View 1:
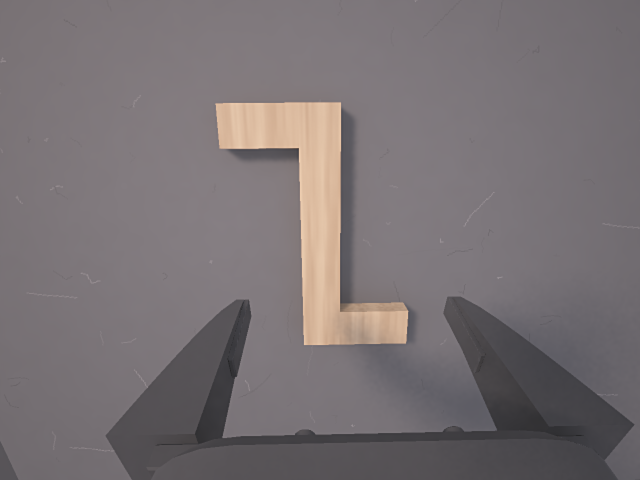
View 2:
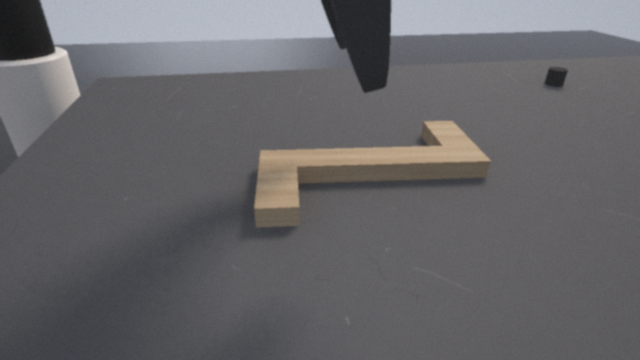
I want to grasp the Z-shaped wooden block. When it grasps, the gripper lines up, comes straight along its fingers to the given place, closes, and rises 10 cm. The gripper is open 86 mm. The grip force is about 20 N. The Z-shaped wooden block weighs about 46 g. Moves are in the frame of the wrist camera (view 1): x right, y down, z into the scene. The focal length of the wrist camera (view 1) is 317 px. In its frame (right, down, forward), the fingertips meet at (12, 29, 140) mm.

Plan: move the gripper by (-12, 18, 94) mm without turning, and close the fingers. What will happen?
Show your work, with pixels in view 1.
Open fingertips: (262, 304) and (379, 302)
Their height above the table: -10 mm
Way in: a finger hits the Z-shaped wooden block at (387, 331).
Answer: A finger hits the Z-shaped wooden block on the way in.

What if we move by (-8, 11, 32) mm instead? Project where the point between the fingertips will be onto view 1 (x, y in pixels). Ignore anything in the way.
(328, 313)

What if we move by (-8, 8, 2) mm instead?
(329, 323)

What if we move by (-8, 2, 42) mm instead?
(327, 294)

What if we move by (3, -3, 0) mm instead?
(354, 299)

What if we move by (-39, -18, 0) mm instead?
(260, 265)

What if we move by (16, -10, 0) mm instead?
(384, 284)

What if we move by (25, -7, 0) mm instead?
(404, 291)
